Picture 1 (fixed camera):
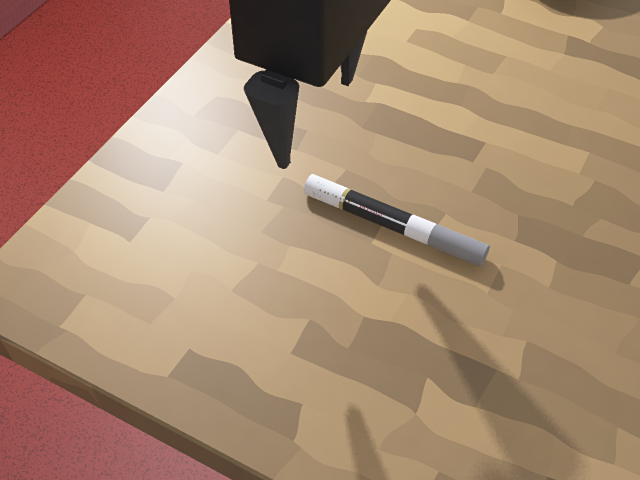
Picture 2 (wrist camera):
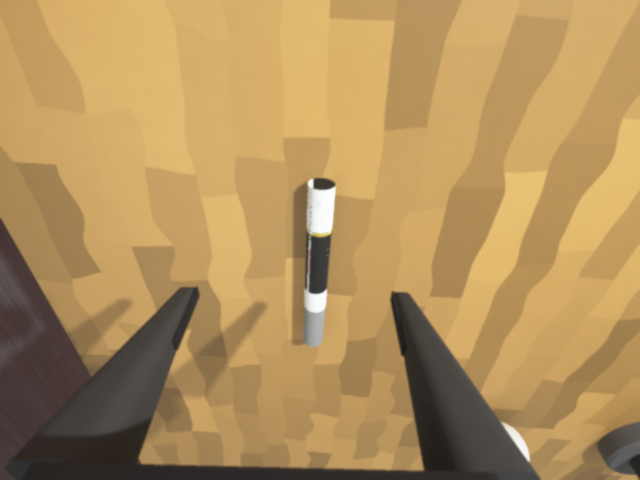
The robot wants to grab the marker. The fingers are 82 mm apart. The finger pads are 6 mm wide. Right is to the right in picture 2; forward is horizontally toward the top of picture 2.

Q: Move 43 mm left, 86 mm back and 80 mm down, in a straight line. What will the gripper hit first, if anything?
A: The marker
